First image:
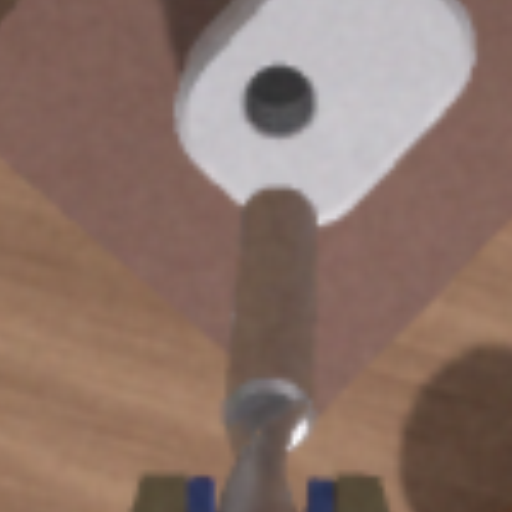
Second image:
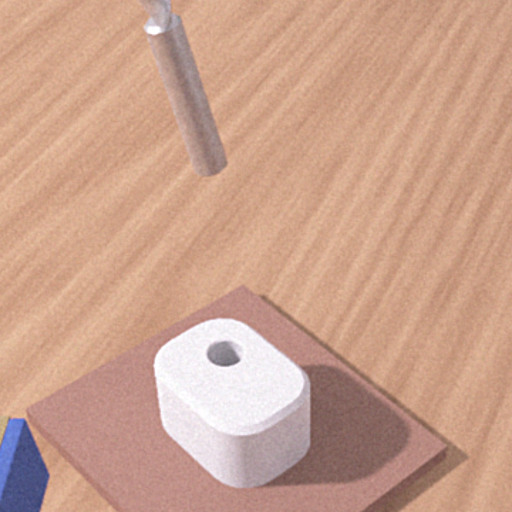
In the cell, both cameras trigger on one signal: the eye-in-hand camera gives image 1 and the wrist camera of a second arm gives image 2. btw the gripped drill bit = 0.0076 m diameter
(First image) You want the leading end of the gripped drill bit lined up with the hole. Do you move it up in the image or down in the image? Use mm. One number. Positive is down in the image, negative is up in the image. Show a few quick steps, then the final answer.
Leading end at (278, 216), hole at (278, 100)
Gap along the axis ≈ 57.4 mm
Pushed straight in, it lands at (278, 101)
Its miss has a component of 0.4 px down in the image
Scale that way ≈ 7.63 px/mm
Offset = 0.4 / 7.63 = 0.1 mm
Final answer: -0.1
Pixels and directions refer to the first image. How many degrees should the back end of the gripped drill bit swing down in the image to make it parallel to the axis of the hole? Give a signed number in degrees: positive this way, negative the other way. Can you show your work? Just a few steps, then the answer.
Leading end at (278, 216)
30 mm back along its center line: (270, 381)
If it were straight, that would be at (279, 309)
The difference has a component of 75.1 px down in the image
At about 11.26 px/mm, that's 75.1 / 11.26 = 6.7 mm
Its back end leans asin(6.7 / 30) = 13° that way, so its leading end points up in the image
Final answer: -13
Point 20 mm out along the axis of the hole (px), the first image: (279, 134)
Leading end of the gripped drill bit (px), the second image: (212, 168)
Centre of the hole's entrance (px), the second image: (226, 352)
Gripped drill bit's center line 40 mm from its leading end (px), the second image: (155, 2)
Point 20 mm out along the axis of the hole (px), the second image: (221, 294)
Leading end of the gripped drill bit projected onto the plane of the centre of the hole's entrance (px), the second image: (226, 352)
